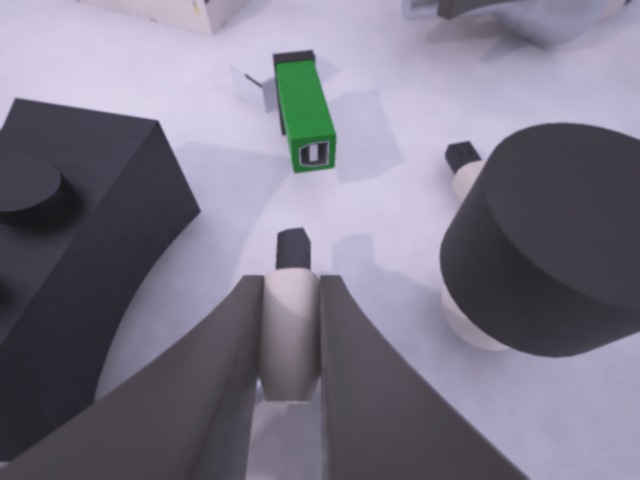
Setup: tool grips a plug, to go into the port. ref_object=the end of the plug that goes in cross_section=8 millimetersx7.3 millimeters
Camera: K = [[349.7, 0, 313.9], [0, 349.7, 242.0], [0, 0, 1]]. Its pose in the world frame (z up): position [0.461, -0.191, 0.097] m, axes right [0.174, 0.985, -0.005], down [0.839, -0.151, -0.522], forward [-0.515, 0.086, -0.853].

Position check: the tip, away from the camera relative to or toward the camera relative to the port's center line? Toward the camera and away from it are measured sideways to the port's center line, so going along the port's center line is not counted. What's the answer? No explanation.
away
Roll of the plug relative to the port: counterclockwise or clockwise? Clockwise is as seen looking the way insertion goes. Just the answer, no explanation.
counterclockwise
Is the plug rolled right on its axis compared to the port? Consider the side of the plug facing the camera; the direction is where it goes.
no
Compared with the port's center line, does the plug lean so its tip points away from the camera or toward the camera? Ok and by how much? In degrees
toward, 3°
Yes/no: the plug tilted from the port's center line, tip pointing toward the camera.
yes
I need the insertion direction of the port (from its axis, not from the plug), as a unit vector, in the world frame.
[-1.00, 0.00, 0.00]
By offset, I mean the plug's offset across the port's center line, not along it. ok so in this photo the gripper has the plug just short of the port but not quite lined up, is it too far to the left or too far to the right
too far to the left
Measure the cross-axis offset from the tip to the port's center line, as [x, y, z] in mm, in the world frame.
[0.0, 9.7, 4.0]
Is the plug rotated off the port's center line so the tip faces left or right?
right
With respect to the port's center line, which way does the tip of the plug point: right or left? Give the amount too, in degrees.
right, 10°
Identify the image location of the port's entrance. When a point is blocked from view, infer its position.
(314, 154)
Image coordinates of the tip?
(293, 235)
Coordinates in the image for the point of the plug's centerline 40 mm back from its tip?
(288, 401)
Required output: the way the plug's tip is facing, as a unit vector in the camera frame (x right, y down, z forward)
[0.00, -0.88, 0.47]
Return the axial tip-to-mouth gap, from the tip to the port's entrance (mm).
24.2 mm
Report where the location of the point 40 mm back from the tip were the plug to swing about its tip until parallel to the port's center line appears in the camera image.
(321, 396)
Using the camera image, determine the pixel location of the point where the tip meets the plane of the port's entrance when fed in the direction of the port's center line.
(282, 168)
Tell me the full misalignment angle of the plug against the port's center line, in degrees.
11°
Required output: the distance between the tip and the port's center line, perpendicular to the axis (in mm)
10.5 mm
